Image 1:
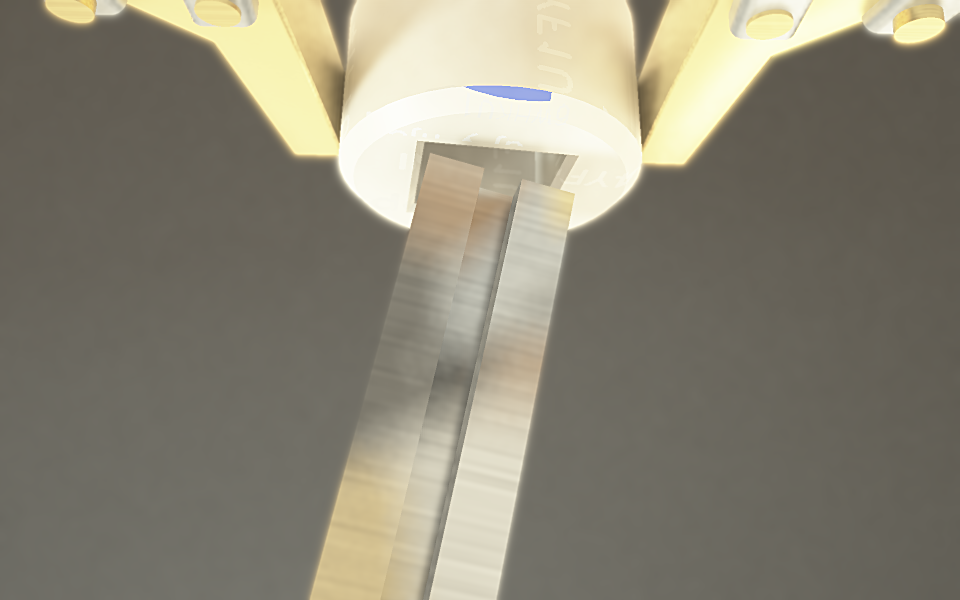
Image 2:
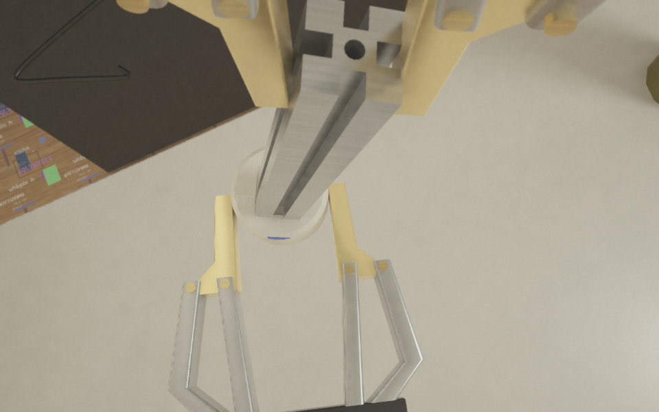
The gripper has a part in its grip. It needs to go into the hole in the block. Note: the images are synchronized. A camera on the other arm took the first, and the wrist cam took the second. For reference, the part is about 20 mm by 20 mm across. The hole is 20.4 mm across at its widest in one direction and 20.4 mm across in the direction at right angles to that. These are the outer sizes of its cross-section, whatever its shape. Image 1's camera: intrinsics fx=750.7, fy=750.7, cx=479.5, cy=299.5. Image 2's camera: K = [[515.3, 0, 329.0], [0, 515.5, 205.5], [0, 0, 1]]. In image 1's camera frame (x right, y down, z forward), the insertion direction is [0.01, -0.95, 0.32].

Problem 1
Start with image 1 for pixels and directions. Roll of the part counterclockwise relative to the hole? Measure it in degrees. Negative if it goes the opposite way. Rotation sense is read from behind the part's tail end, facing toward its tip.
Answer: -1
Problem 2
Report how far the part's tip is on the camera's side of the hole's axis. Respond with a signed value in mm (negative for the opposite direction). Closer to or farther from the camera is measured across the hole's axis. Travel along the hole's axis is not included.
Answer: 3.6
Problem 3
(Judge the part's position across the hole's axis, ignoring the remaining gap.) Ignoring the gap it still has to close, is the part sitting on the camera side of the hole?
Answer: Yes
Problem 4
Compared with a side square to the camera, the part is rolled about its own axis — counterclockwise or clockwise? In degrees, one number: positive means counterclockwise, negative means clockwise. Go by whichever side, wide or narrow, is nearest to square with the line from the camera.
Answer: -5
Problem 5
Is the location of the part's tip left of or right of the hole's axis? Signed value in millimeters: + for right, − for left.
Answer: 0.6
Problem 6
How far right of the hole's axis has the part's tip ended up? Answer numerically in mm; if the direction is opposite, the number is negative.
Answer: 0.6
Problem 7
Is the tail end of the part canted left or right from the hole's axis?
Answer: left
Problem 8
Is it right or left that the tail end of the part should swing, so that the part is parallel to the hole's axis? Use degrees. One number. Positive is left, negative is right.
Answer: -11
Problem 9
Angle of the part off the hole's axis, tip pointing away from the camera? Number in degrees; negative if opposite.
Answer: 1
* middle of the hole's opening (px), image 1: (485, 186)
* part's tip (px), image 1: (489, 205)
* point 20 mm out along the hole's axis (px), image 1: (484, 311)
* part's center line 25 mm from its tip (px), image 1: (451, 368)
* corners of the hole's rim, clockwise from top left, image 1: (424, 145), (568, 159), (536, 219), (413, 209)
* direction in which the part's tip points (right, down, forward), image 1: [0.21, -0.92, 0.33]
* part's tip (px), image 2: (278, 196)
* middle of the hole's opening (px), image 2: (280, 190)
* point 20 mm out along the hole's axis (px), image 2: (276, 180)
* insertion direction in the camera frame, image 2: [0.00, 0.19, 0.98]
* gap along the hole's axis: 4.9 mm
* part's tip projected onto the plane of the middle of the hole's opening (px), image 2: (279, 198)
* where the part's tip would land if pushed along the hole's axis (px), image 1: (489, 174)
